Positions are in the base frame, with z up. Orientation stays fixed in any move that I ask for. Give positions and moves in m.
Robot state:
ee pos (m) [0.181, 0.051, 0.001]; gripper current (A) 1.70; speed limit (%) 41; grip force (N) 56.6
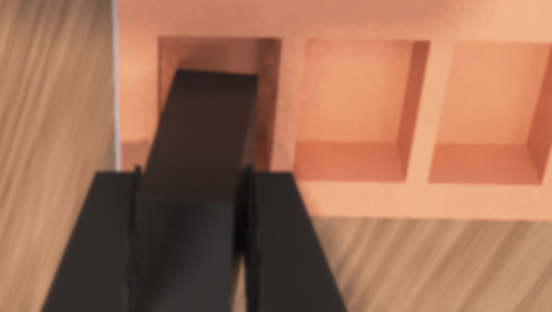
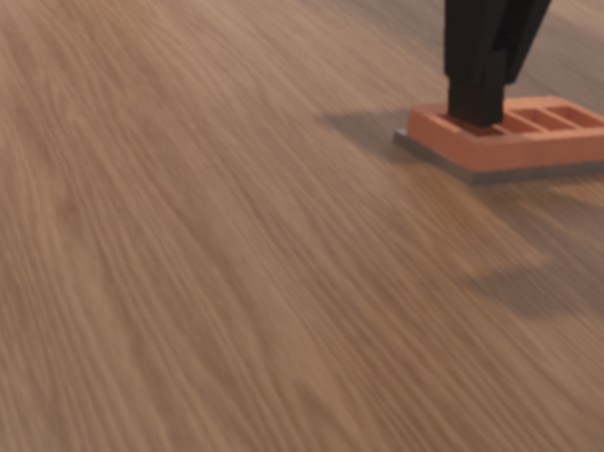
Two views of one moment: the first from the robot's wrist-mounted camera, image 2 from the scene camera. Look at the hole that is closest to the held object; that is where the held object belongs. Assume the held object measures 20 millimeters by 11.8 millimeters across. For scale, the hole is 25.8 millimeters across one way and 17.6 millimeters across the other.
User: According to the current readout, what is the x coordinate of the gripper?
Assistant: 0.181

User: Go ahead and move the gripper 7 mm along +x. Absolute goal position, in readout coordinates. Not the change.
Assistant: [0.188, 0.051, 0.001]
